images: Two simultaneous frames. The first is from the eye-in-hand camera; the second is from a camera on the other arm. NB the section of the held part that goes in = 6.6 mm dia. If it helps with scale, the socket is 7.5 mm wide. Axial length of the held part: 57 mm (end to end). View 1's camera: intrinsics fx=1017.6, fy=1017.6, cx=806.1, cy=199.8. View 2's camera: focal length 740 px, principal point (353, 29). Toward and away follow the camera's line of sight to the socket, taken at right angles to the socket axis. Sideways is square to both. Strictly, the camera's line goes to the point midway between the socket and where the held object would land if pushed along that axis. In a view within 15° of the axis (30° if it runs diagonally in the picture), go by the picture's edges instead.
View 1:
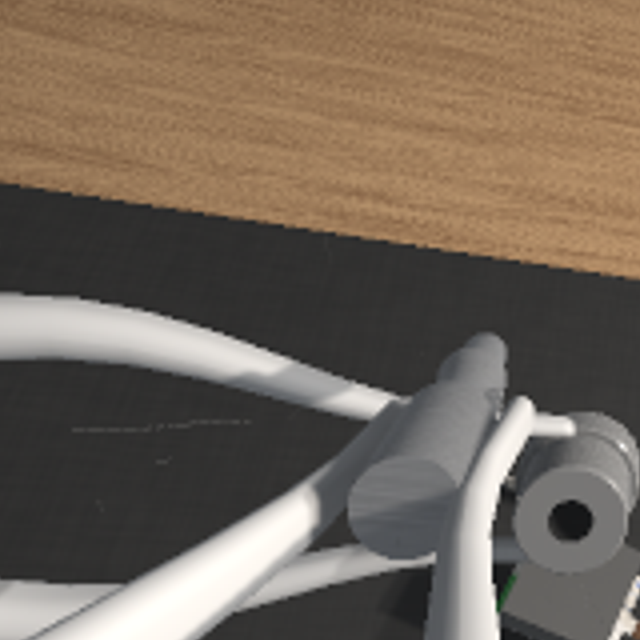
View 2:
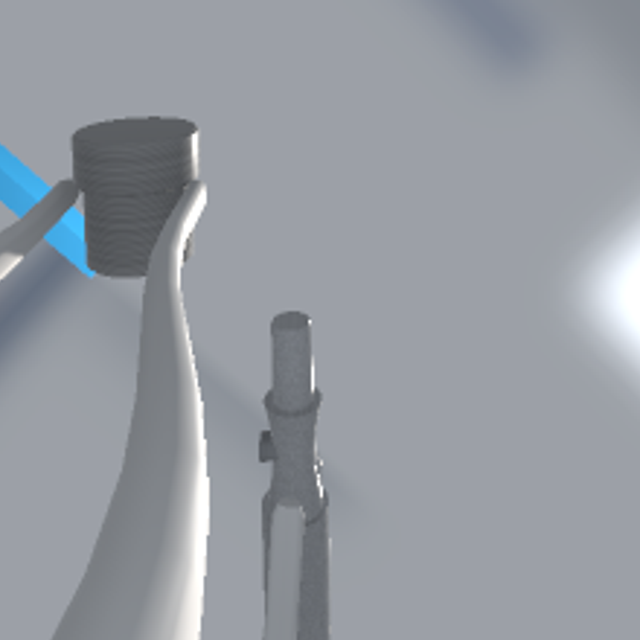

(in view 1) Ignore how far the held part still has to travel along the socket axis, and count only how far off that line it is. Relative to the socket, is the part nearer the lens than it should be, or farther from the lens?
Nearer
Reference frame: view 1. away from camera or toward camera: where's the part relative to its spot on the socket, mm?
toward camera, 24.9 mm
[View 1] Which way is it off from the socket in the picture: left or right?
Left
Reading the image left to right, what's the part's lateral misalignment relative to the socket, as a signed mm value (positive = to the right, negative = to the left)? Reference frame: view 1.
-21.8 mm
